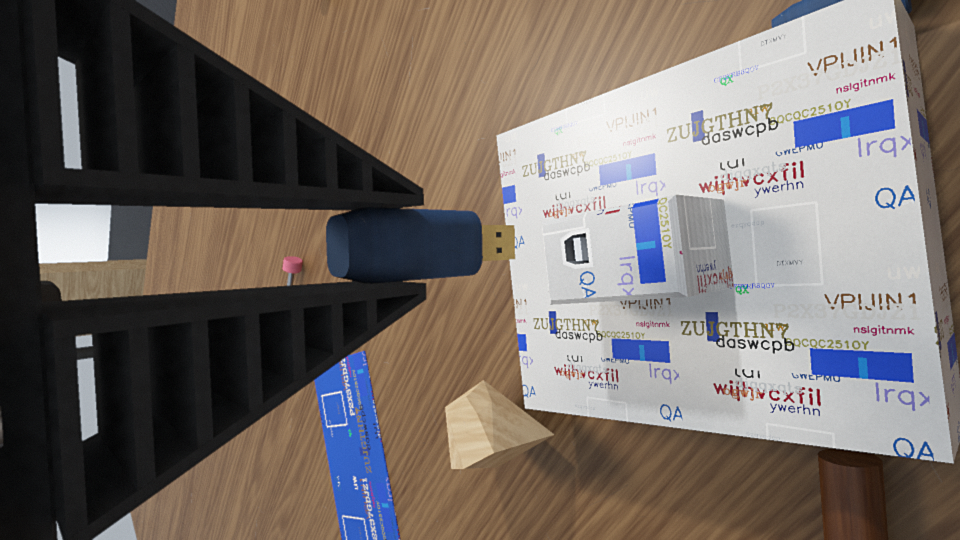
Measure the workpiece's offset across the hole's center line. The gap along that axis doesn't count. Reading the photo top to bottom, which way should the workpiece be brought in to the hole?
Toward the bottom
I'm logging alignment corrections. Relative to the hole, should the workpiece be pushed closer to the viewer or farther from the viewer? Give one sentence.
It should be pushed farther from the viewer.
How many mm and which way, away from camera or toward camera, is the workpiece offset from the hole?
1 mm toward the camera.
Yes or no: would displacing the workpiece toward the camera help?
No
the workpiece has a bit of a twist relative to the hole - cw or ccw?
cw
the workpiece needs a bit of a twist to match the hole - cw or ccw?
ccw
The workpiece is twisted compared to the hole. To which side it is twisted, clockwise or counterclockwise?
Clockwise
